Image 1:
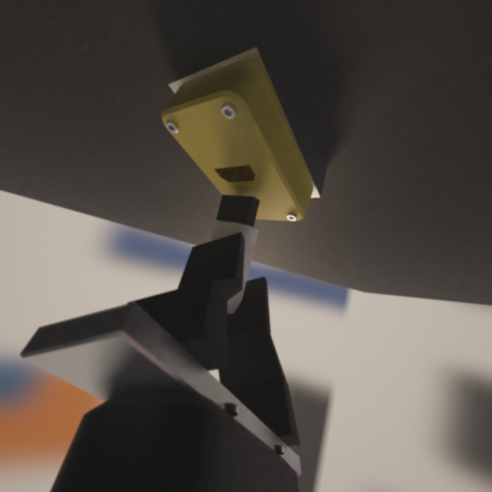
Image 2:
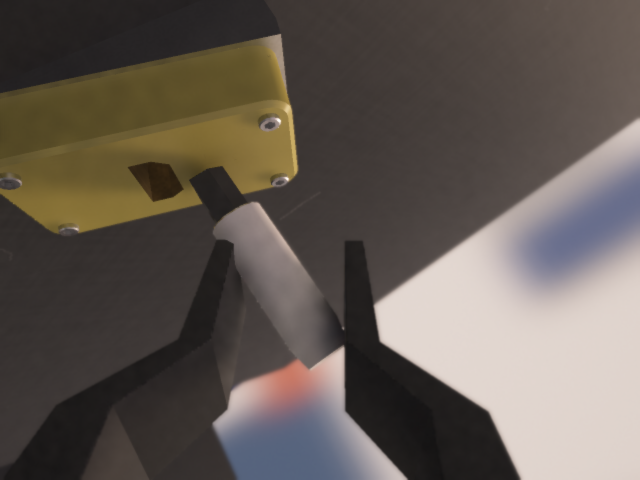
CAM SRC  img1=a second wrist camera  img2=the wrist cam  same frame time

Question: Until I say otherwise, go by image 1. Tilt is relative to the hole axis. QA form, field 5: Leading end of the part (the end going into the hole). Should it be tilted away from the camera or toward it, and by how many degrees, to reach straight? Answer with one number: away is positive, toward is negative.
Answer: 17°
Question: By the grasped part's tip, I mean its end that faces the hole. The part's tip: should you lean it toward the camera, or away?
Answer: away
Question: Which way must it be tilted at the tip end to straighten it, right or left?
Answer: right
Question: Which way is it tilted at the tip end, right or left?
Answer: left
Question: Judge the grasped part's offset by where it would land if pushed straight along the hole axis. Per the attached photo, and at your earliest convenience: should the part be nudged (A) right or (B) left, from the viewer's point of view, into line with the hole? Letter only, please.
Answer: B
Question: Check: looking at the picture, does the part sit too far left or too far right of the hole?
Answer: Too far right
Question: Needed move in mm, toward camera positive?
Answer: 9.8 mm
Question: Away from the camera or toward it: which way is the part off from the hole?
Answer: away
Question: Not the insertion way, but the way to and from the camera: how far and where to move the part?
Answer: 9.8 mm closer to the camera
